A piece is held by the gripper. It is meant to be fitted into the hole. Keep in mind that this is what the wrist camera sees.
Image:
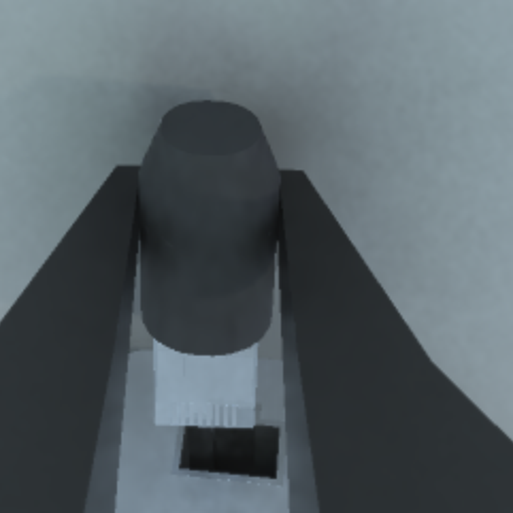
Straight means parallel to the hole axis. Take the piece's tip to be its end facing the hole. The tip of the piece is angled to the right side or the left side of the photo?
It is angled to the left side.
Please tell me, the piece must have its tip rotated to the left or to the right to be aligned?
To the right.
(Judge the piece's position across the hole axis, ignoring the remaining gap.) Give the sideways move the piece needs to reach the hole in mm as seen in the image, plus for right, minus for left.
+3 mm
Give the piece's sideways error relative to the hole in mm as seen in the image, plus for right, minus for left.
-3 mm
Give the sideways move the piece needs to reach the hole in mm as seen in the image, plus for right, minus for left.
+3 mm
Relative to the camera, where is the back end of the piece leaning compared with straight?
Away from the camera
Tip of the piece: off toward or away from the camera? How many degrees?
Toward, 9°
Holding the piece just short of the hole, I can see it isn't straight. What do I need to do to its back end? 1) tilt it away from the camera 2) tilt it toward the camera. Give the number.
2
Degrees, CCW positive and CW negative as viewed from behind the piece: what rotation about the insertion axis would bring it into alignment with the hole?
-6°
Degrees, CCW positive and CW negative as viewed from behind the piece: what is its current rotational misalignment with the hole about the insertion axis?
6°
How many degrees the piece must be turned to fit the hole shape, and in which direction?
6° clockwise
